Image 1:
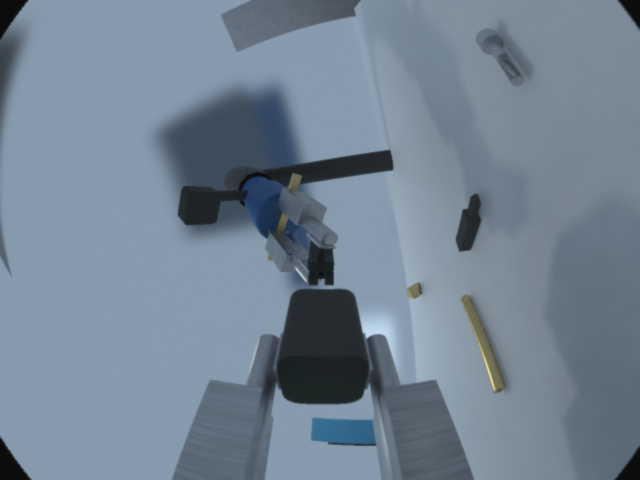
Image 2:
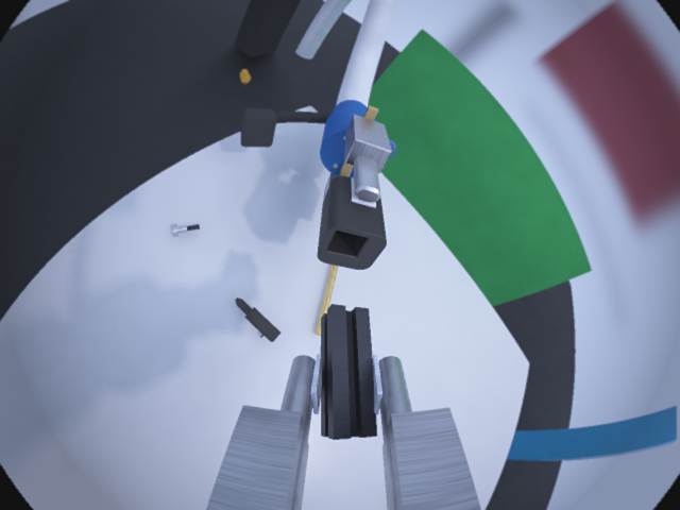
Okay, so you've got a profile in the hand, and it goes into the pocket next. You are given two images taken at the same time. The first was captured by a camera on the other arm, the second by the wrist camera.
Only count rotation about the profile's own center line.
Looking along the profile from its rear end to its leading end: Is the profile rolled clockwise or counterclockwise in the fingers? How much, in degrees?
20.3° clockwise

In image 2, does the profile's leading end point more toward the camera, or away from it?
Away
